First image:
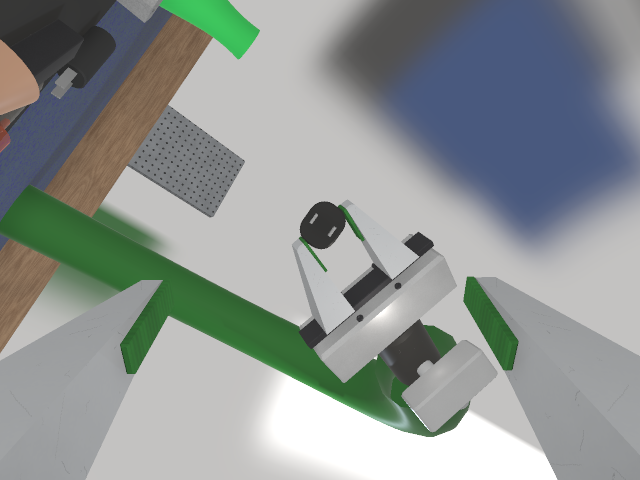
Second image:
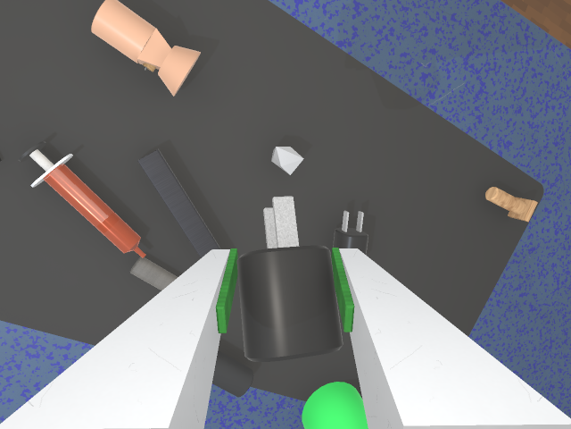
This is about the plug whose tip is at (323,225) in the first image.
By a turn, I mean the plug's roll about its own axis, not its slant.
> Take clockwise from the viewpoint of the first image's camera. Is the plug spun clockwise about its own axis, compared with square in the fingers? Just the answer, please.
no

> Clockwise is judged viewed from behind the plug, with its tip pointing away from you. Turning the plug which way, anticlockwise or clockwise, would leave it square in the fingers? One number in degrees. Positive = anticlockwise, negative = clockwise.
15.4

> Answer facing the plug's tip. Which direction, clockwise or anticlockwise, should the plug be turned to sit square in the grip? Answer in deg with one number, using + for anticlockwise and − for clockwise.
-15.4

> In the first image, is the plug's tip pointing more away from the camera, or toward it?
toward
